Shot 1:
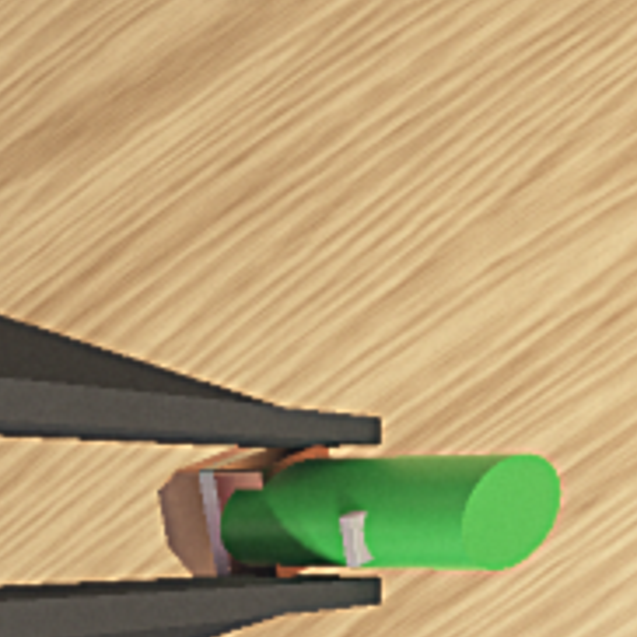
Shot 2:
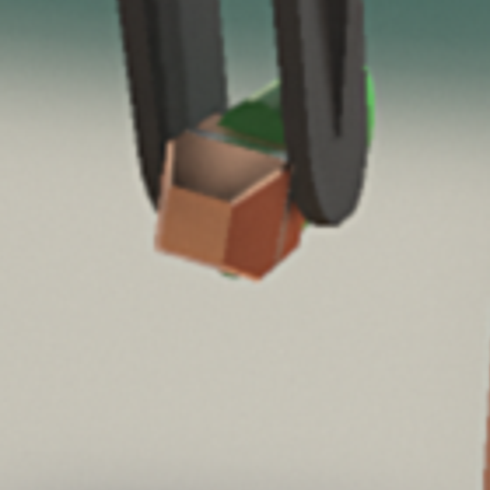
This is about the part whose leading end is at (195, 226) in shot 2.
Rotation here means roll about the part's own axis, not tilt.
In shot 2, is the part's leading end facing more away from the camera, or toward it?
Toward

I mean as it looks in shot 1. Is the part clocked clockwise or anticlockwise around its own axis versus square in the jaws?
Anticlockwise

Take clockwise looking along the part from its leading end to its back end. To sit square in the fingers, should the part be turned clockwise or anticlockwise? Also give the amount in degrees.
Anticlockwise, 15°

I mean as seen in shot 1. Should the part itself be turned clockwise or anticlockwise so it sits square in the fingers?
Clockwise

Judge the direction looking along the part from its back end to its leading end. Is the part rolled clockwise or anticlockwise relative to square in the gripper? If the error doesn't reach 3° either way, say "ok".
Anticlockwise
